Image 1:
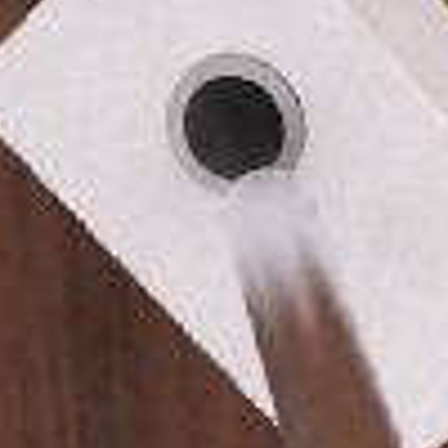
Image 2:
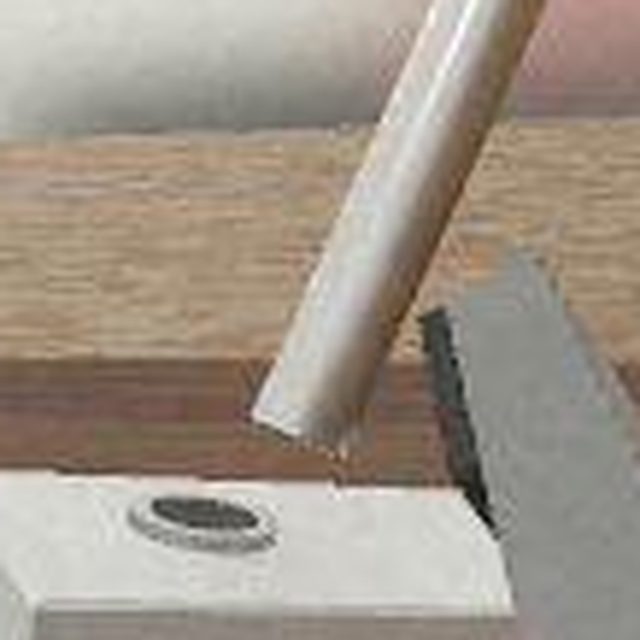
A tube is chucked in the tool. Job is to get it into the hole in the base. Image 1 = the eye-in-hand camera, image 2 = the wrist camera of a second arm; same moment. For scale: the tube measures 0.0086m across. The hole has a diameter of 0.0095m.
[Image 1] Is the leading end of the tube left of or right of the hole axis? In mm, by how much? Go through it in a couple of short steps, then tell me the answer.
Tip at [268, 214], hole at [234, 129]
Gap along the axis ≈ 7.2 mm
Pushed straight in, it lands at [282, 193]
Its miss has a component of 45.2 px right
Scale that way ≈ 10.72 px/mm
Offset = 45.2 / 10.72 = 4.2 mm
=> 4.2 mm right
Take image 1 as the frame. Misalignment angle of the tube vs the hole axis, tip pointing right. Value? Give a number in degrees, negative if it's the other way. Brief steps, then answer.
Tip at [268, 214]
30 mm back along its center line: [322, 378]
If it were straight, that would be at [195, 320]
The difference has a component of 118.5 px right
At about 12.68 px/mm, that's 118.5 / 12.68 = 9.3 mm
Its back end leans asin(9.3 / 30) = 18° that way, so its tip points left
=> -18
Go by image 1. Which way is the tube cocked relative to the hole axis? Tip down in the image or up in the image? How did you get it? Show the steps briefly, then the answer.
Tip at [268, 214]
30 mm back along its center line: [322, 378]
If it were straight, that would be at [195, 320]
The difference has a component of 62.2 px down in the image
At about 12.45 px/mm, that's 62.2 / 12.45 = 5.0 mm
Its back end leans asin(5.0 / 30) = 10° that way, so its tip points up in the image
=> up
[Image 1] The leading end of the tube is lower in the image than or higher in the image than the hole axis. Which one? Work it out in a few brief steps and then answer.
Tip at [268, 214], hole at [234, 129]
Gap along the axis ≈ 7.2 mm
Pushed straight in, it lands at [282, 193]
Its miss has a component of 63.0 px down in the image
Scale that way ≈ 11.06 px/mm
Offset = 63.0 / 11.06 = 5.7 mm
=> lower
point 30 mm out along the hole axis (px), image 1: [157, 219]
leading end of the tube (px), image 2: [296, 437]
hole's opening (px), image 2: [203, 513]
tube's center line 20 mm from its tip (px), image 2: [394, 217]
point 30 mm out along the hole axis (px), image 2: [257, 155]
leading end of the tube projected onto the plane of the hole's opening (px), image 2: [283, 518]
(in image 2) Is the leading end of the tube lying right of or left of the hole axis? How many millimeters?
6.8 mm right
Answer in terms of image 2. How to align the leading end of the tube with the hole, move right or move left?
left
